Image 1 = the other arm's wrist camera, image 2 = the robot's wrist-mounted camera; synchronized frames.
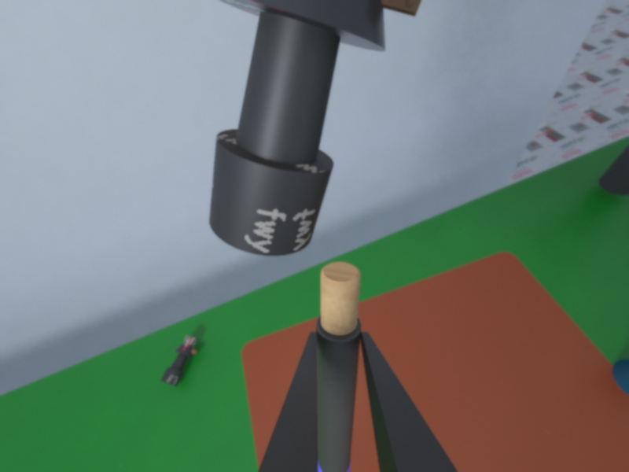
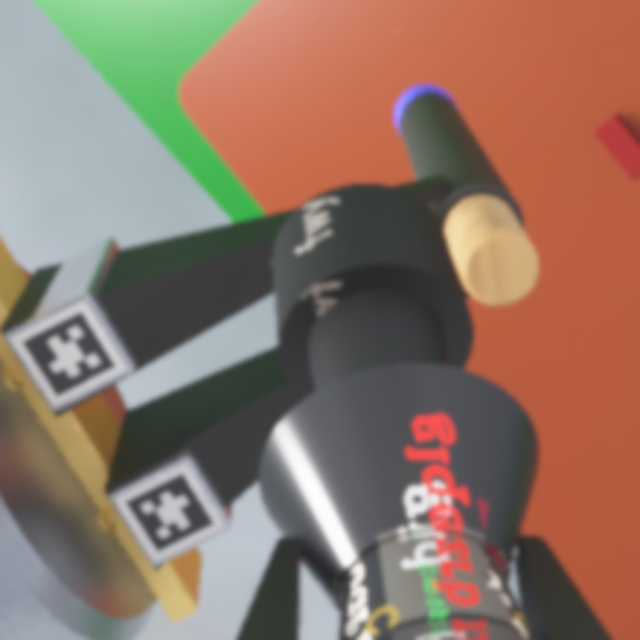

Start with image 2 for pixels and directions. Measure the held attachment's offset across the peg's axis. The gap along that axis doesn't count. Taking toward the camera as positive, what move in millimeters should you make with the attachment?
-18.2 mm
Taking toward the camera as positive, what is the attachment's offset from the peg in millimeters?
18.2 mm
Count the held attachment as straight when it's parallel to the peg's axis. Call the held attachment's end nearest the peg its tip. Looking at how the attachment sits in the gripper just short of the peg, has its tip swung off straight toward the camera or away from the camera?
Its tip has swung 16° toward the camera.
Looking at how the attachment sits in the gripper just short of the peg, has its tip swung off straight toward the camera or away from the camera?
Its tip has swung 16° toward the camera.
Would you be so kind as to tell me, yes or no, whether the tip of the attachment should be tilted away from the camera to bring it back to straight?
Yes
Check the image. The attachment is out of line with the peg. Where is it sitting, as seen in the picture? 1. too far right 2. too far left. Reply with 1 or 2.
2
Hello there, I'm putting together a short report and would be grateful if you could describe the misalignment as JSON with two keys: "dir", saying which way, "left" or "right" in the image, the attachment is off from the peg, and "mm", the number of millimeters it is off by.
{"dir": "left", "mm": 19.8}
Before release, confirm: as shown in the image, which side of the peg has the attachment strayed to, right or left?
Left
